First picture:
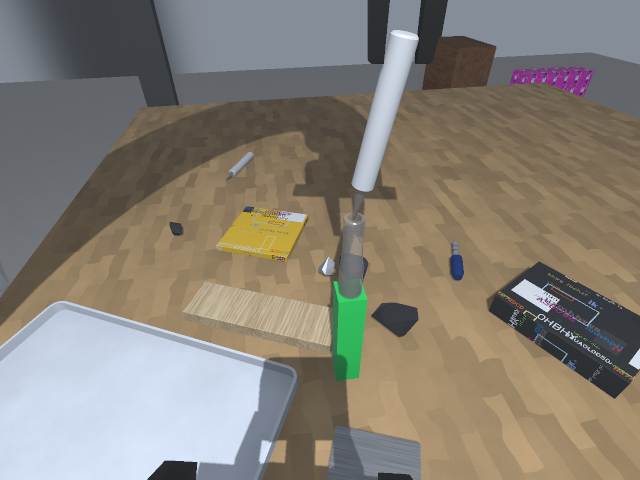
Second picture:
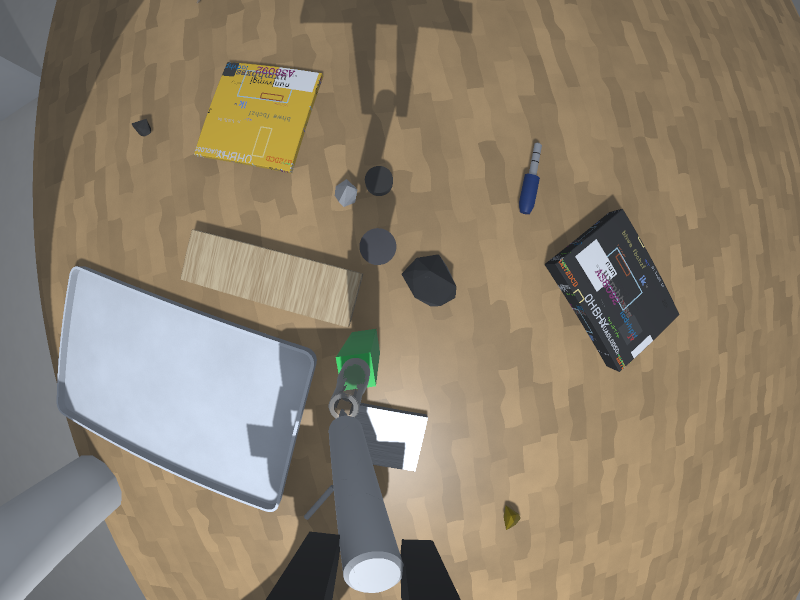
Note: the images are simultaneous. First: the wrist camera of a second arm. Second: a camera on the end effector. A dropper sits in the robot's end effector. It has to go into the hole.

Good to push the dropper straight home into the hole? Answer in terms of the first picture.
No. Swing the dropper's back end 10° left, pivoting on its tip. Move the dropper 0.7 mm away from the camera. Then push it straight in.
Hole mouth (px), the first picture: (354, 217)
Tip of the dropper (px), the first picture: (354, 215)
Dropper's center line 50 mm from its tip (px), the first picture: (377, 133)
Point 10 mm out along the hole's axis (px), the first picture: (355, 203)
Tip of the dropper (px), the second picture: (342, 410)
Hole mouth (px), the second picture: (343, 407)
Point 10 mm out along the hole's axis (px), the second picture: (340, 415)
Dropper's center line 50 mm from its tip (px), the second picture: (353, 472)
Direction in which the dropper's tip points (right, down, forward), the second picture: [-0.20, -0.10, 0.98]
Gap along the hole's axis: 2.2 mm
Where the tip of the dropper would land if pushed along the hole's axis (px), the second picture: (342, 409)
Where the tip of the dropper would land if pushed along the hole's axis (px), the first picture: (353, 218)

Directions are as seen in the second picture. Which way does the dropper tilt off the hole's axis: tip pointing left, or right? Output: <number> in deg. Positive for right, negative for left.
-10

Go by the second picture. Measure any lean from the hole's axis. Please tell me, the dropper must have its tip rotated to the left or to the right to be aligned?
To the right.
